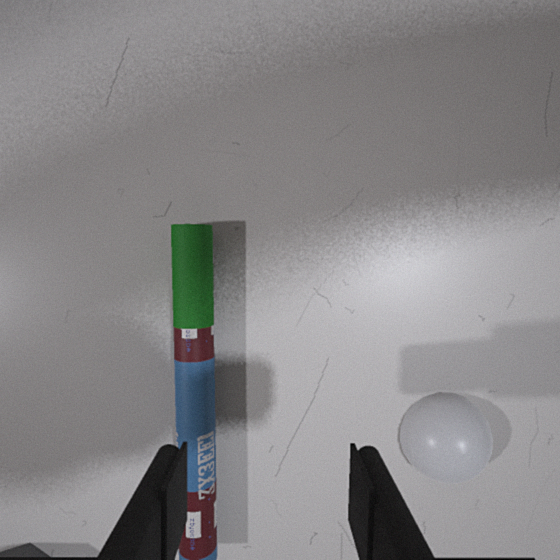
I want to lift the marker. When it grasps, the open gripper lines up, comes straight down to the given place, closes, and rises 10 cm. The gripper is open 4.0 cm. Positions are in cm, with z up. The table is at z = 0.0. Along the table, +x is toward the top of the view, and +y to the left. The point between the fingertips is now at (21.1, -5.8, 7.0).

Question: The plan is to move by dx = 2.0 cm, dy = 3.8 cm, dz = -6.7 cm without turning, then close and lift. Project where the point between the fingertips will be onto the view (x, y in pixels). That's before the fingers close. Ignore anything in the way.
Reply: (181, 338)

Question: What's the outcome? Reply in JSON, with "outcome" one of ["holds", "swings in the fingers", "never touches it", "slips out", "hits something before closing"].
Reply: {"outcome": "holds"}

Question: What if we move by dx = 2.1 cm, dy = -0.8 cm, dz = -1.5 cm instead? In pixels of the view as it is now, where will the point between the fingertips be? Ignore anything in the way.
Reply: (297, 378)
